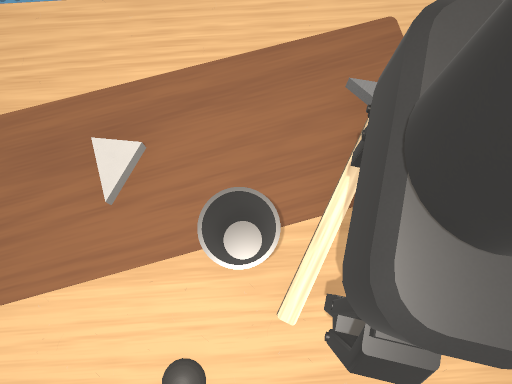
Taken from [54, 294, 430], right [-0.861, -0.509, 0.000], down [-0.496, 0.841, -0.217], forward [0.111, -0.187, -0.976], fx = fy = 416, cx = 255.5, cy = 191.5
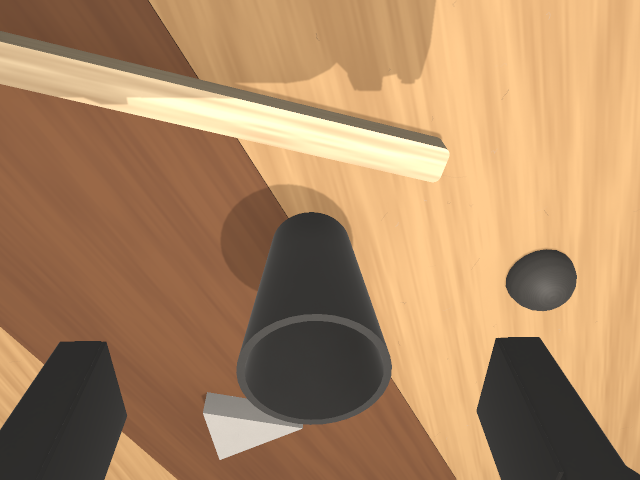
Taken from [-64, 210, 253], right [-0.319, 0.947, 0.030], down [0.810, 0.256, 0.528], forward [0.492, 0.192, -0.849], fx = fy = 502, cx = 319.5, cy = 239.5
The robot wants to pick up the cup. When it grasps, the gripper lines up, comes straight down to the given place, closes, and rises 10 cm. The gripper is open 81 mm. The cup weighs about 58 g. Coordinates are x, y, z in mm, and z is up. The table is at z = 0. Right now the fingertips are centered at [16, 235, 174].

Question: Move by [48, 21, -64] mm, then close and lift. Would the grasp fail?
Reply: Yes
